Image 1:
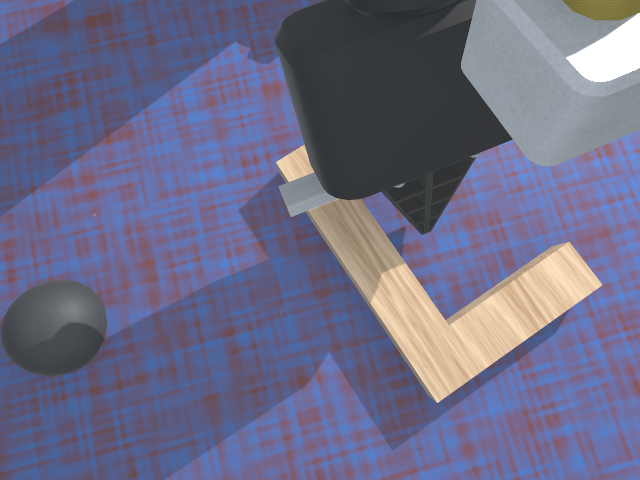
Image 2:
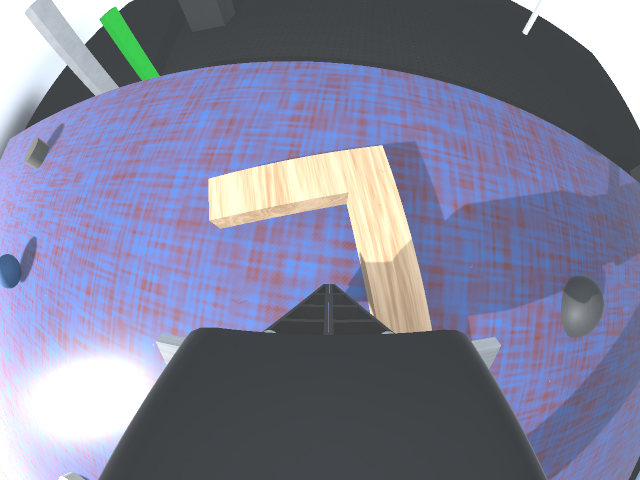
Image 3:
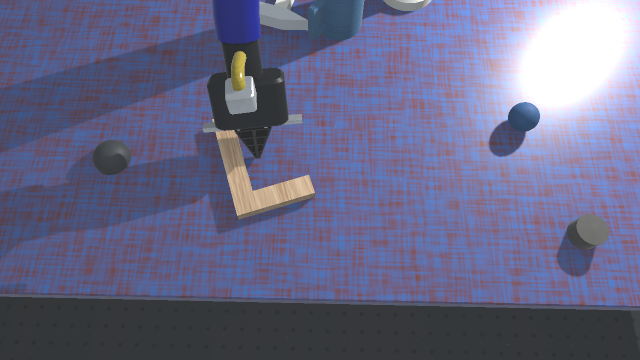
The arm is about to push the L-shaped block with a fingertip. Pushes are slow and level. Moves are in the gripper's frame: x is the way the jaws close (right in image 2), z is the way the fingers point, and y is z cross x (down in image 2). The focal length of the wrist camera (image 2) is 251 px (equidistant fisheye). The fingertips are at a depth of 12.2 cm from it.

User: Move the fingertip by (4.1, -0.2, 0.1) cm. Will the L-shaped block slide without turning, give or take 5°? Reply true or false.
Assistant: false
